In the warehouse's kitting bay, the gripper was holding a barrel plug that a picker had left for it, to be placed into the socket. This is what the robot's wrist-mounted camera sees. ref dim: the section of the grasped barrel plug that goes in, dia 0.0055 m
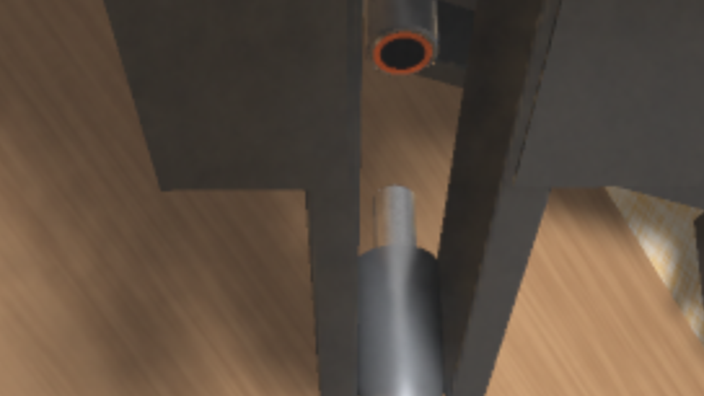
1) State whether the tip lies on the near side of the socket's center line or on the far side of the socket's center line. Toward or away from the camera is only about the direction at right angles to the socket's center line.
far side

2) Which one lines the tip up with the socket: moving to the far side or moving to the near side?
near side

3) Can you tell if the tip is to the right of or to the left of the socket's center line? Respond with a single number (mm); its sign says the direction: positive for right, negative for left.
-2.3

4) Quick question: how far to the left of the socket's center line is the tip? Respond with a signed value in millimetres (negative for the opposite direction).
2.3

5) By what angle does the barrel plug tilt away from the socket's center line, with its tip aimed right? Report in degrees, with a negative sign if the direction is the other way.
1

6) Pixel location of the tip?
(393,192)

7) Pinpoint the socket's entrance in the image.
(402,53)

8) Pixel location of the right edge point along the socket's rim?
(425,51)

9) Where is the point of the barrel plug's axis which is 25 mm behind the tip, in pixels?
(399,367)

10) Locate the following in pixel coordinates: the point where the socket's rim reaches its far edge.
(403,69)

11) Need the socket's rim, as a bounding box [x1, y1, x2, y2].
[379, 37, 425, 69]

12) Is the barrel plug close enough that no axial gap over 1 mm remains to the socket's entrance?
no

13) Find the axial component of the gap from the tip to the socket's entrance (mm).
20.9 mm

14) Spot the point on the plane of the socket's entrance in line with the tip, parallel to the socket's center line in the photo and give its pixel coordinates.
(386,62)

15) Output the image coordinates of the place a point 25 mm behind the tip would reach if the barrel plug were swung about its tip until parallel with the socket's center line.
(403,367)

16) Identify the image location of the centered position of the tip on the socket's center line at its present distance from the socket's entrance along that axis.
(410,185)
